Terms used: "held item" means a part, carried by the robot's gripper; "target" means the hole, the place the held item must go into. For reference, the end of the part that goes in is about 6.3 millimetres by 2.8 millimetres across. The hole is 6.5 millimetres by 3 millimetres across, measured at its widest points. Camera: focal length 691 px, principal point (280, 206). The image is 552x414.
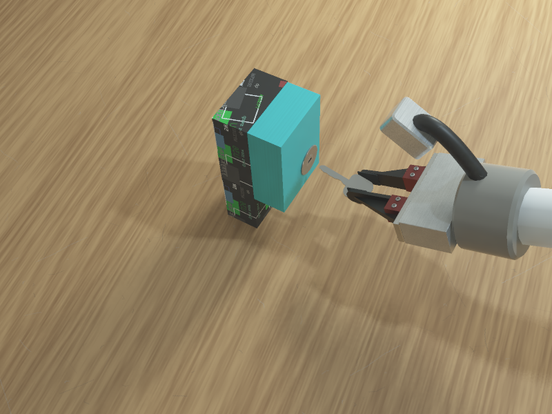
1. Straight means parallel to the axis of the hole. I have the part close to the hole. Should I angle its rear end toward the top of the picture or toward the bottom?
Top
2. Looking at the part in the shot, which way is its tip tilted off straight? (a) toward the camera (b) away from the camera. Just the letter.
a
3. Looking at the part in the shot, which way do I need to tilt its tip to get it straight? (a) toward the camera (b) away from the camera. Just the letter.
b
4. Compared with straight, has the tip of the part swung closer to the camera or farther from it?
closer
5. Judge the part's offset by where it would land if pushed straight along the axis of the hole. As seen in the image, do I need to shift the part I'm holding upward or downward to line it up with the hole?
upward
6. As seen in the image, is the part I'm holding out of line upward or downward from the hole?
downward
